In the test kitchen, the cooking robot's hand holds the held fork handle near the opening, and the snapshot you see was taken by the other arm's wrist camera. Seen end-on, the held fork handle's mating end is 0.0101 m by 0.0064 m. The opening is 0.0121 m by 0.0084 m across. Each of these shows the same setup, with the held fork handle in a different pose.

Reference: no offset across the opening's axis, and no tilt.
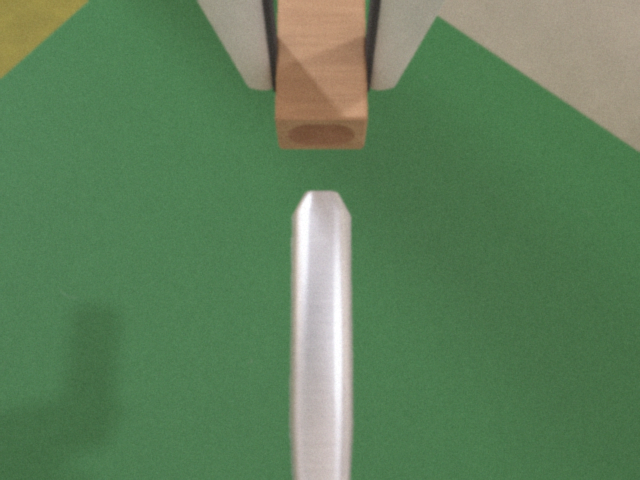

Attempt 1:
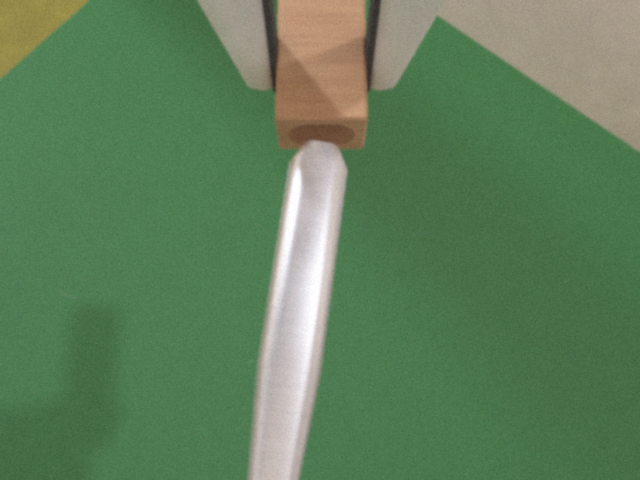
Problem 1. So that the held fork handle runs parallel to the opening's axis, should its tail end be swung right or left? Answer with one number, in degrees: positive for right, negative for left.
7

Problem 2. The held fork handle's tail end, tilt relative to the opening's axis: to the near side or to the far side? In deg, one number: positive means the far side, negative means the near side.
0
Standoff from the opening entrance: 3.5 mm

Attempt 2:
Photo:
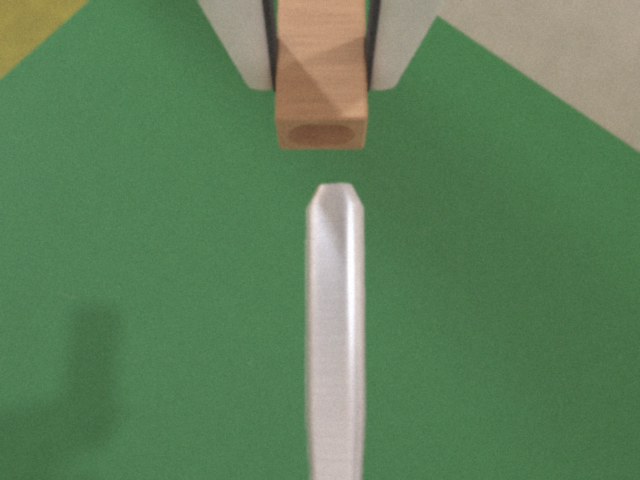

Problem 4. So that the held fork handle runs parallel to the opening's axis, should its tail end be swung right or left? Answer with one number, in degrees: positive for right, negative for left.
0

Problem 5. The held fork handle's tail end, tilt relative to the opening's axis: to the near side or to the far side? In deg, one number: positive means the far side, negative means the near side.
7
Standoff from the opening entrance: 10.1 mm

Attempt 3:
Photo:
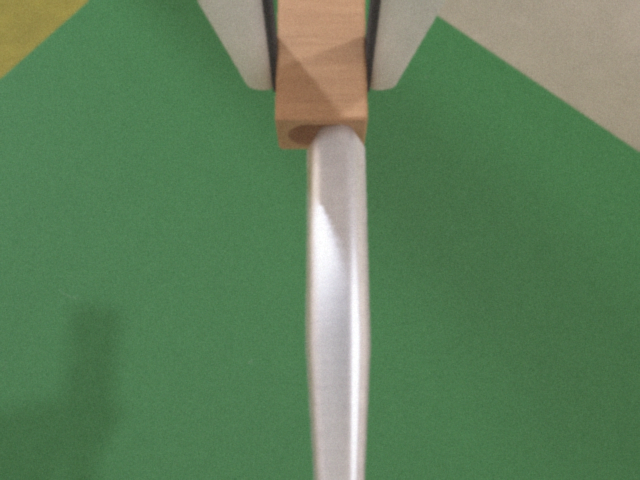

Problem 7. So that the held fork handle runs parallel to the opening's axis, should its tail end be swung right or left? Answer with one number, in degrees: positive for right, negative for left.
0

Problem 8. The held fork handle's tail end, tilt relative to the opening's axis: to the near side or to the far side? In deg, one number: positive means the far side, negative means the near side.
-5
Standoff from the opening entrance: 0.3 mm

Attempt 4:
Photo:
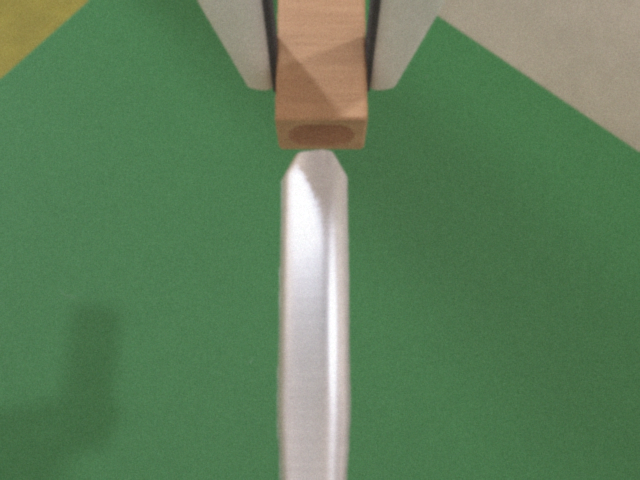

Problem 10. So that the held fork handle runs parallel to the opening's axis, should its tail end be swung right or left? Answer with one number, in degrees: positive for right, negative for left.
0

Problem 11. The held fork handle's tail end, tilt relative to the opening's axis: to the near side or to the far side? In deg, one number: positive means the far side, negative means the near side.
0
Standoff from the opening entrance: 10.9 mm

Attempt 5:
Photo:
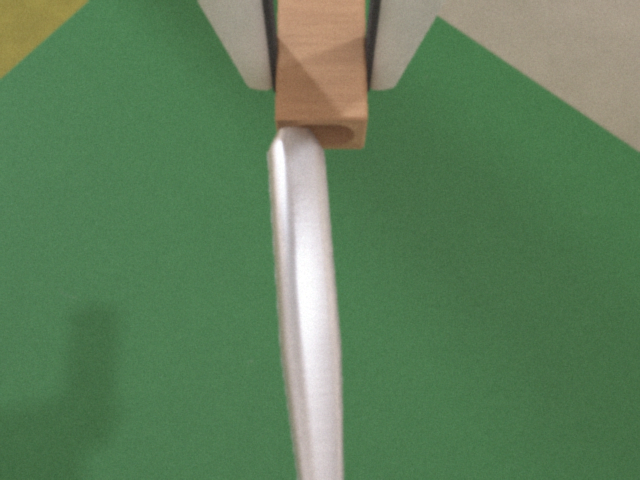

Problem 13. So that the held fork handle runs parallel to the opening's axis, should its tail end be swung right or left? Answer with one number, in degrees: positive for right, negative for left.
-5

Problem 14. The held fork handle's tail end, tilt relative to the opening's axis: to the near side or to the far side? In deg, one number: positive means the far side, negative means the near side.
3
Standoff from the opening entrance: 0.6 mm
